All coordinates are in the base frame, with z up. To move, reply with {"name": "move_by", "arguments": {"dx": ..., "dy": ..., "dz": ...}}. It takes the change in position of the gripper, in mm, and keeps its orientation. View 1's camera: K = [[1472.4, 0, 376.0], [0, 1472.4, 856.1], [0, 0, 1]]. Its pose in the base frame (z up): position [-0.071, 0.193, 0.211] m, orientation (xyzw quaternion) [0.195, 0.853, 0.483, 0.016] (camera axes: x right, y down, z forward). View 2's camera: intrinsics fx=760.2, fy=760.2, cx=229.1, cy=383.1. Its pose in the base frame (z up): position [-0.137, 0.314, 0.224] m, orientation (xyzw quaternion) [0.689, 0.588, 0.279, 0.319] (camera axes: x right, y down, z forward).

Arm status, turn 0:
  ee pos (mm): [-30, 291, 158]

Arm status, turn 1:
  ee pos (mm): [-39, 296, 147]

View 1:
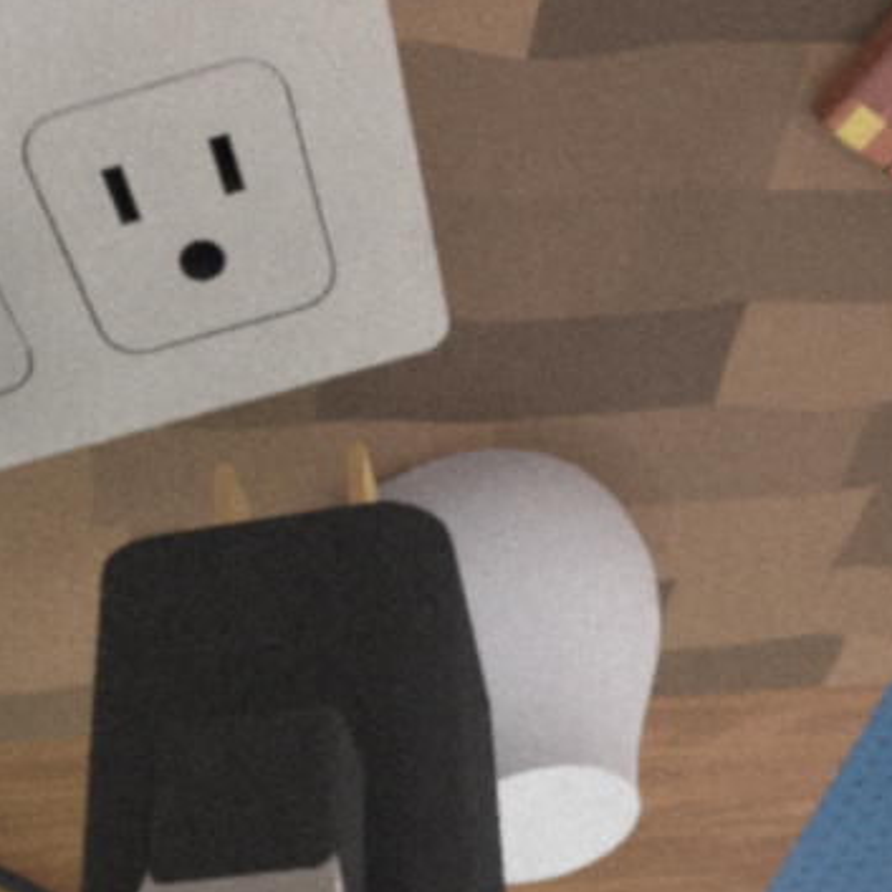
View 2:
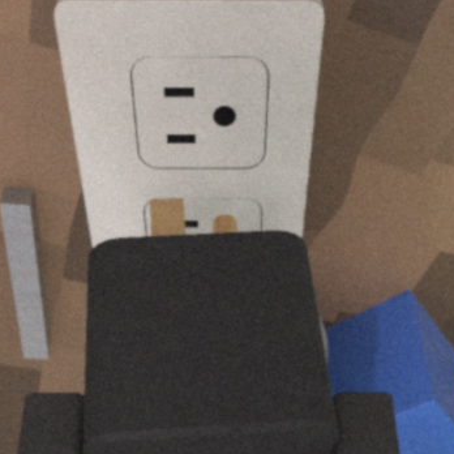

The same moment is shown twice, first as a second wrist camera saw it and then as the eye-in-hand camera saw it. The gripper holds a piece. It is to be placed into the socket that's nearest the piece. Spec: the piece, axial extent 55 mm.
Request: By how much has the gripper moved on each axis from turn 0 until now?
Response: [-9, 5, -11]

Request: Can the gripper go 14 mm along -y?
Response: {"name": "move_by", "arguments": {"dx": 0, "dy": -14, "dz": 0}}

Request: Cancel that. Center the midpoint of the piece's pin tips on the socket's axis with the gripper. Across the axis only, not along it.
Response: {"name": "move_by", "arguments": {"dx": 8, "dy": -1, "dz": 0}}
